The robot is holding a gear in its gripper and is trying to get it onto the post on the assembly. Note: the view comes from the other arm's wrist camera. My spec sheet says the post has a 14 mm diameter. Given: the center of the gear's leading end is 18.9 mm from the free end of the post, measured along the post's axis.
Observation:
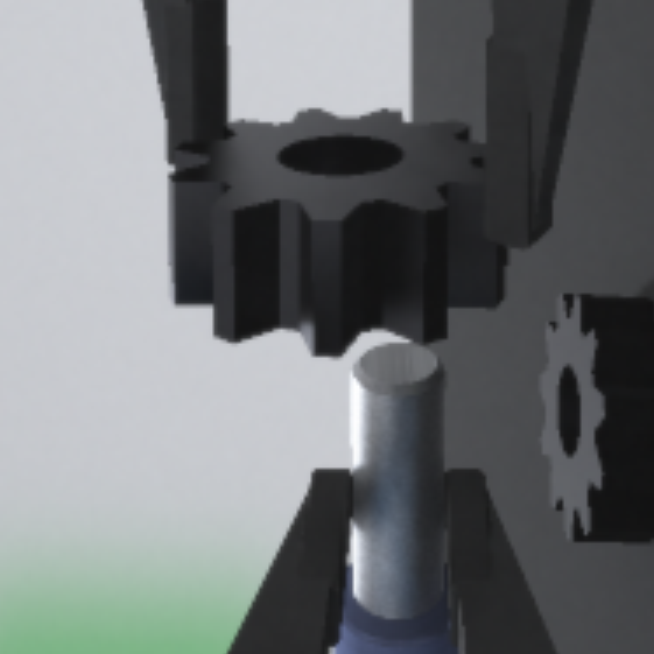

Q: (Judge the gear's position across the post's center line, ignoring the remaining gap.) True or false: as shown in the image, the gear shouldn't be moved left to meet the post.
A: True
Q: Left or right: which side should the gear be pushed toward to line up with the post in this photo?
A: right
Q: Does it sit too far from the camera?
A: No.
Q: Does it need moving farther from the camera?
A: Yes.
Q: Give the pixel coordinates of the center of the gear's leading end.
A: (341, 269)
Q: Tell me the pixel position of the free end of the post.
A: (398, 362)
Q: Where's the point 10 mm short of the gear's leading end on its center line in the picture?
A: (340, 199)
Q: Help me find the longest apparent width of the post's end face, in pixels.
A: 77
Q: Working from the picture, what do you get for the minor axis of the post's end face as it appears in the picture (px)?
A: 41
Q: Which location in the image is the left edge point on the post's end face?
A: (360, 362)
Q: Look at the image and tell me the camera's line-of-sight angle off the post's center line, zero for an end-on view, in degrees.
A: 60
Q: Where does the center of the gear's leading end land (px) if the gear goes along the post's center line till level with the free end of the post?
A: (341, 398)
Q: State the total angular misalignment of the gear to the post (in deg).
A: 1
